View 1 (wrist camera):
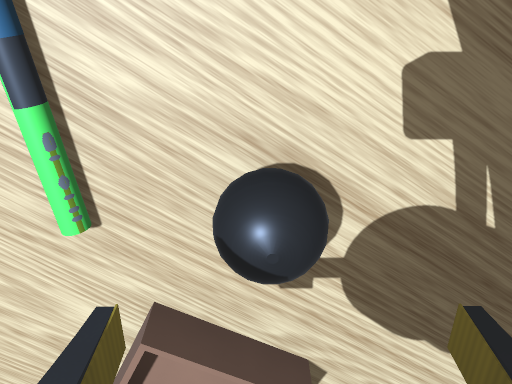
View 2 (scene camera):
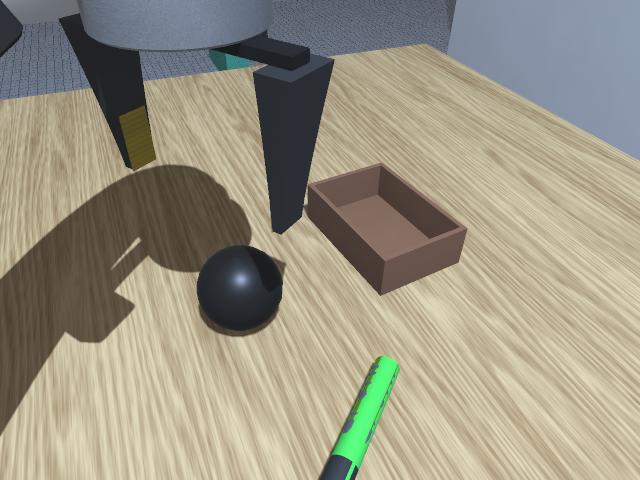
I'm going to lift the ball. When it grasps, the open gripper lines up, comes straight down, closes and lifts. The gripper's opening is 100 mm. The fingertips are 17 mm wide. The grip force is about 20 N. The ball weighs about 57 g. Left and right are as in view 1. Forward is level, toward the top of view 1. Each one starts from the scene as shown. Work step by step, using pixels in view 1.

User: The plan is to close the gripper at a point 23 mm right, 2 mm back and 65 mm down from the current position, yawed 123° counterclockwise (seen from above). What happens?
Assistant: Open fingertips: (269, 132) and (376, 298)
Their height above the table: 46 mm
Way in: clear.
The fingers overlap it by 4 mm from their tips.
They meet a corner or a slope.
That's too steep for friction to hold.
Answer: It slips out as the fingers close.

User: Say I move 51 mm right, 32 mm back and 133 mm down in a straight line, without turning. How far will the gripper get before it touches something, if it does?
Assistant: Path of the gripper's tip: (287, 326) to (352, 210)
Height above the table: 111 mm to -22 mm
After 73 mm, a finger hits the ball at (222, 249).
Answer: About 73 mm

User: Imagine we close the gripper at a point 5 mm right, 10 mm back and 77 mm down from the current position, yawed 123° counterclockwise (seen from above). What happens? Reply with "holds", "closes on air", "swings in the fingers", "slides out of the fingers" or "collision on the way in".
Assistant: Open fingertips: (225, 142) and (334, 296)
Their height above the table: 34 mm
Way in: clear.
The fingers overlap it by 22 mm from their tips.
Width at the pads: 54 mm
Once gripped, the pads press on it about 10° from head-on.
Weight: about 57 g
Center of mass: (270, 225), 7 mm horizontally from the middle of where it's gripped
The pads can hold that.
Answer: holds
